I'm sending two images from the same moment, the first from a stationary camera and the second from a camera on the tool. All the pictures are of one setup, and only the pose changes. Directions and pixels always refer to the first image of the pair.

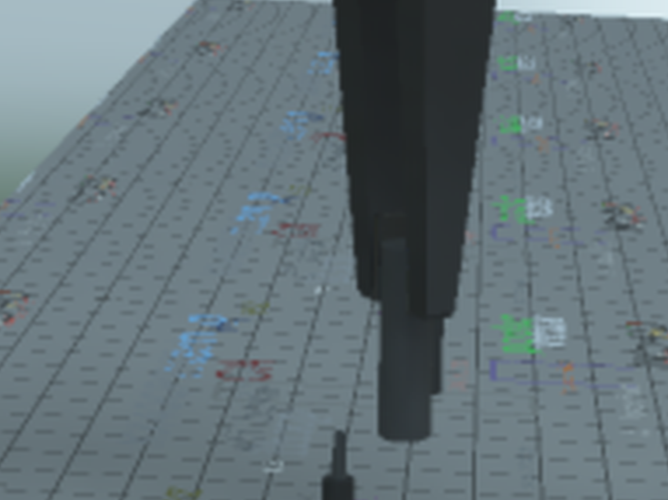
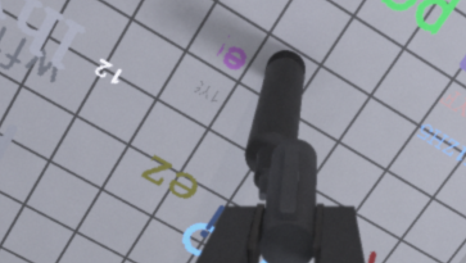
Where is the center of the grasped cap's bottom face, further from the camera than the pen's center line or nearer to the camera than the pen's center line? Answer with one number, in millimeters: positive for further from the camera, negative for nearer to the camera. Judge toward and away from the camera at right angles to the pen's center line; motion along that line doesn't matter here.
-2

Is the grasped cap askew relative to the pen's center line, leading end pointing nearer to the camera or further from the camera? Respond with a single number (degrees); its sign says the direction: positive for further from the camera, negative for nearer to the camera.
+1

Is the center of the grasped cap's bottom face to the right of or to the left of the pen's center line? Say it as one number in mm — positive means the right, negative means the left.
+13

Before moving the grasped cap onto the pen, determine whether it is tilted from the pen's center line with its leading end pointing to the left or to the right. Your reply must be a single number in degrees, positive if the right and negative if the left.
+1

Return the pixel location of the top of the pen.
[340, 432]

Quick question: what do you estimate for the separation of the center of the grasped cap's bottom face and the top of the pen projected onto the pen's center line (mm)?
0 mm

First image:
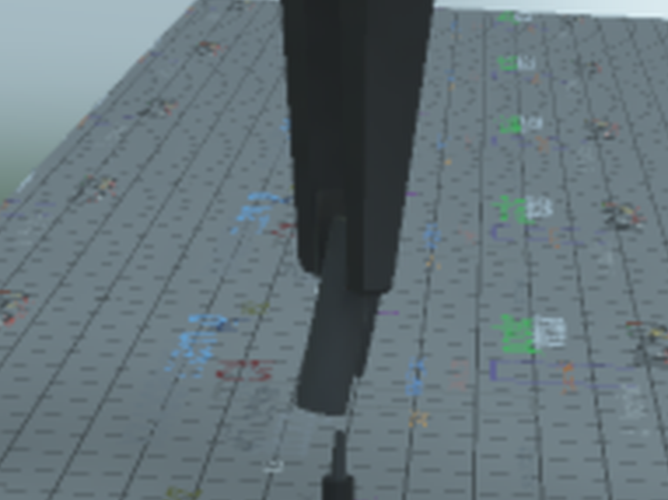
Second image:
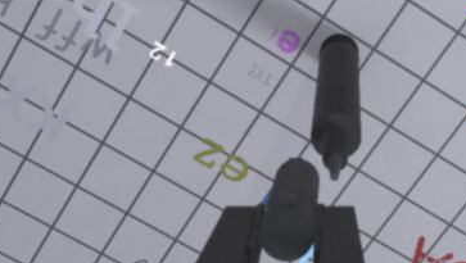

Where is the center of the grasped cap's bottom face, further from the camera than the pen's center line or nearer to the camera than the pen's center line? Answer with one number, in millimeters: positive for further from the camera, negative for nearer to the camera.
+8

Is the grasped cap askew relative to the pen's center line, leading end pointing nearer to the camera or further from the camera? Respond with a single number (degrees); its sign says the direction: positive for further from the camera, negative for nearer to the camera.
-5

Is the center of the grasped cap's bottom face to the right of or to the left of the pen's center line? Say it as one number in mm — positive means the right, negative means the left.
-4

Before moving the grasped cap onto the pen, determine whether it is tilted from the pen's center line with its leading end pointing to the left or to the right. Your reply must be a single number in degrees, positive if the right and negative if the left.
-10

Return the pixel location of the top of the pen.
[340, 432]

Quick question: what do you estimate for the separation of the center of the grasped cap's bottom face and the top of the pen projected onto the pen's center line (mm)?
2 mm

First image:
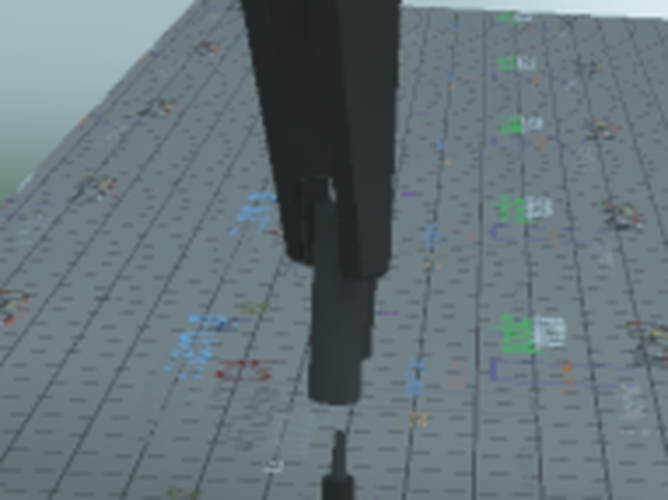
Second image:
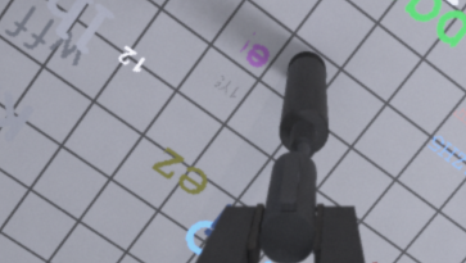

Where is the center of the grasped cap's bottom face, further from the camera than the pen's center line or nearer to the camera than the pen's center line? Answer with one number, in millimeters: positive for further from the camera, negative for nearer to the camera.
+1

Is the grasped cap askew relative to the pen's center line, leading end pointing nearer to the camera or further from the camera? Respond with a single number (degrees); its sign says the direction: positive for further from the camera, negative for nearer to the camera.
-1

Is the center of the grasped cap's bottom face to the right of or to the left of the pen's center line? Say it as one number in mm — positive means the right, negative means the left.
-2

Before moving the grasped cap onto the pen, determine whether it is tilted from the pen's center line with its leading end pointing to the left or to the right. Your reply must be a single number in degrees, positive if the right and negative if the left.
0

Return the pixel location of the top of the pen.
[340, 432]

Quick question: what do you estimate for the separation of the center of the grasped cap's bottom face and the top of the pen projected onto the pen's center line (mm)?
7 mm

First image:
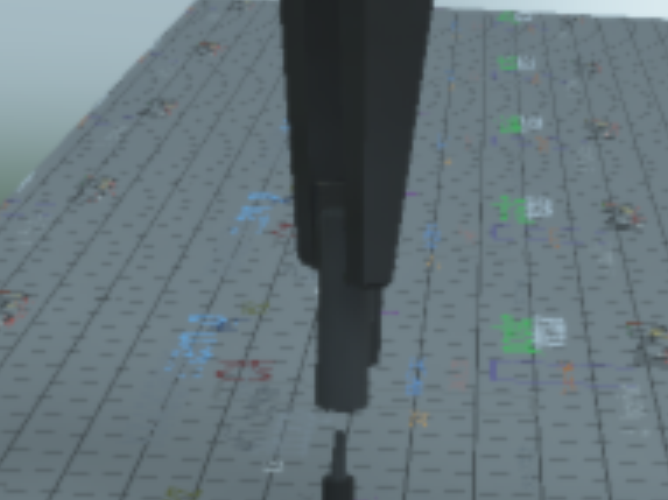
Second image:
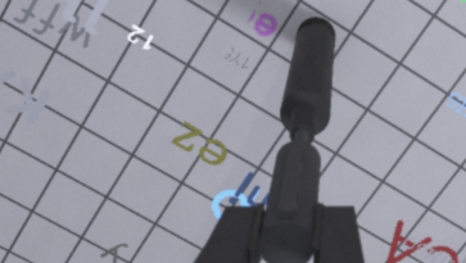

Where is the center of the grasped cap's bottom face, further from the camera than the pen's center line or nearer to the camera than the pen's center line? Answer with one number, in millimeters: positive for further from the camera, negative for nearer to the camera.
0

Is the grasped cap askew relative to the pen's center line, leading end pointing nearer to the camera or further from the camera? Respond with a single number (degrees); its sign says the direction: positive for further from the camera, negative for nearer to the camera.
0

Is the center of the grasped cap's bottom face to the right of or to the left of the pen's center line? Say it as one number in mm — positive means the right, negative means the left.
0

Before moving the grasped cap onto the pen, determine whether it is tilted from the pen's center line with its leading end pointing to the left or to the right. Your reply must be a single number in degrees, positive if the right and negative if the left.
0

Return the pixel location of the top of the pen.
[340, 432]

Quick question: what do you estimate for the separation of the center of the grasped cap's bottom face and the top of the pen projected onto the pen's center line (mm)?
6 mm
